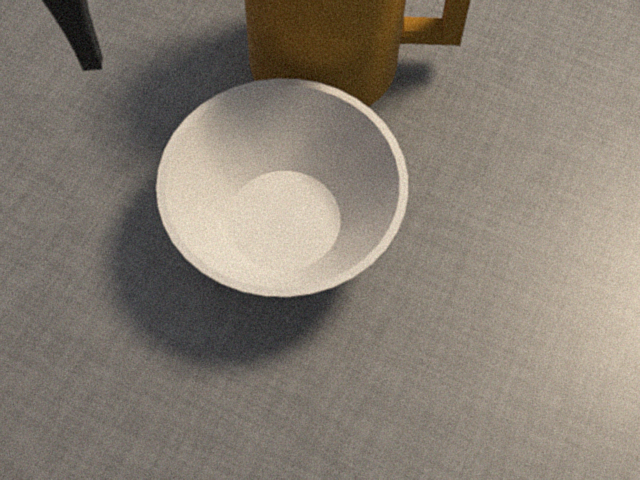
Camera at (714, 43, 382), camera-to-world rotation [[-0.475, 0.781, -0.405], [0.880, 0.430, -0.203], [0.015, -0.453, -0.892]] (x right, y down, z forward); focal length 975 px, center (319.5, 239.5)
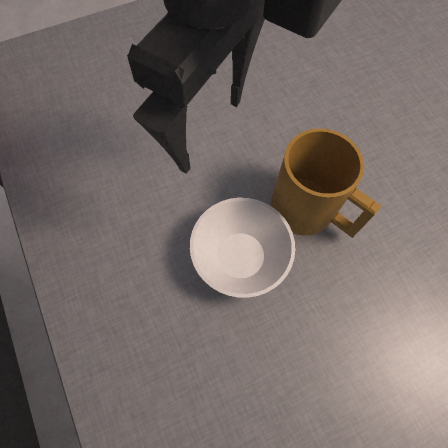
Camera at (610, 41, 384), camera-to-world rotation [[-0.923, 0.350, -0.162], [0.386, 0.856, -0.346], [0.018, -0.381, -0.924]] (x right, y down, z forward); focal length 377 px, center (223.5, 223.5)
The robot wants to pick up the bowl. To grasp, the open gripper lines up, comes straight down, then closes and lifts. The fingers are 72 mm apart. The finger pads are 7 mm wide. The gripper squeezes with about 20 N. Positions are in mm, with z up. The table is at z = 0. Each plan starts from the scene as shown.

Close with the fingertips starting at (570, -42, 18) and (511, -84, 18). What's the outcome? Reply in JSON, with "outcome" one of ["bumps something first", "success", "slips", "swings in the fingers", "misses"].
{"outcome": "bumps something first"}

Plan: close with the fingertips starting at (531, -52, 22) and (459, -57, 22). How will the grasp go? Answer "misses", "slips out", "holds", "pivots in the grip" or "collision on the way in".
collision on the way in
